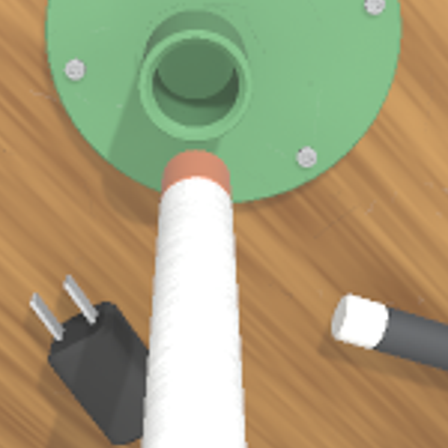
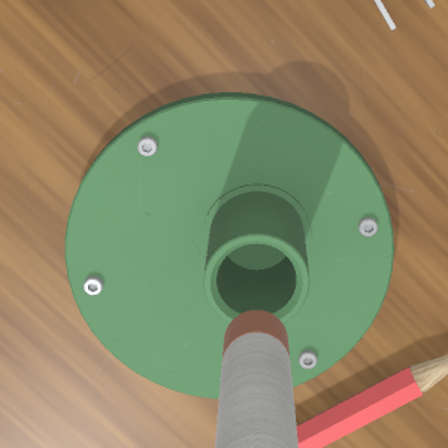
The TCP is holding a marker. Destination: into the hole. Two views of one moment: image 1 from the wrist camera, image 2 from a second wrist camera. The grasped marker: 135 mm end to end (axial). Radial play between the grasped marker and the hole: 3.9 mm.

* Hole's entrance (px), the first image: (195,87)
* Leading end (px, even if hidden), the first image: (196,178)
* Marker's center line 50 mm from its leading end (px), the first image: (195,319)
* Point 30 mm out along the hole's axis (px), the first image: (196,120)
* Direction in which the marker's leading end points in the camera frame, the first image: [0.01, -0.41, 0.91]
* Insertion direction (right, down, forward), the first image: [0.00, -0.28, 0.96]
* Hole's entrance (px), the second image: (256,283)
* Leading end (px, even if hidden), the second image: (256,339)
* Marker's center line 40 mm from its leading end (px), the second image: (256,430)
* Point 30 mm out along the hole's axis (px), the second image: (256,343)
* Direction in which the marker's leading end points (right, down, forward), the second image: [-0.04, -0.08, 1.00]
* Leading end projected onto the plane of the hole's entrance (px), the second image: (256,253)
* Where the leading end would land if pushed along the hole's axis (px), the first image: (195,121)

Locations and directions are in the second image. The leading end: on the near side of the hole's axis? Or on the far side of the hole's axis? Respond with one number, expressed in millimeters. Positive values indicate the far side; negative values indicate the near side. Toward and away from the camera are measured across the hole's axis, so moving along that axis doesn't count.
-9.1

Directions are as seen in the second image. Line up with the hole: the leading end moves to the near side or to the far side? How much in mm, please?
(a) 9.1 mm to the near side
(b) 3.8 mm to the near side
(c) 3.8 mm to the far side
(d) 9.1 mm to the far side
d

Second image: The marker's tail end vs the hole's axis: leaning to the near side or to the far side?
Near side

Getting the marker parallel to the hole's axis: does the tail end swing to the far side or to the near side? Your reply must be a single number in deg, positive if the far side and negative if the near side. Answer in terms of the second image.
8

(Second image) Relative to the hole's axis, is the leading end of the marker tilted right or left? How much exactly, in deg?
0 deg

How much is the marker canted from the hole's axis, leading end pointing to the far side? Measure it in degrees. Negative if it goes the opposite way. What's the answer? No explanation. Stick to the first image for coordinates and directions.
-8
